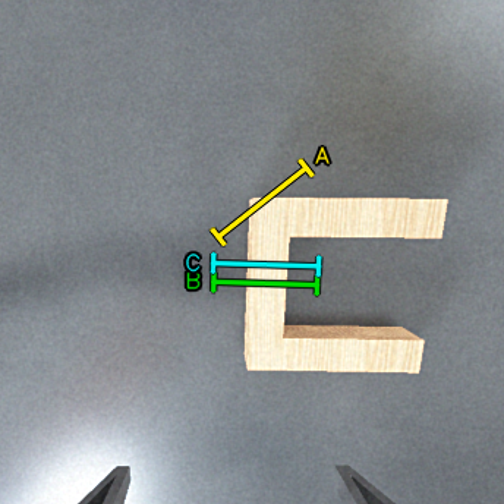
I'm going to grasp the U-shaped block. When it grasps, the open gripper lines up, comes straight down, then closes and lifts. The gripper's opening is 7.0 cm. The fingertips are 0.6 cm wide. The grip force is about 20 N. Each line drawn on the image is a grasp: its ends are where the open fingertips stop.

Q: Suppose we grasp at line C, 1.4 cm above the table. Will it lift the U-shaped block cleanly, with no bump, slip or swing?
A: Yes.
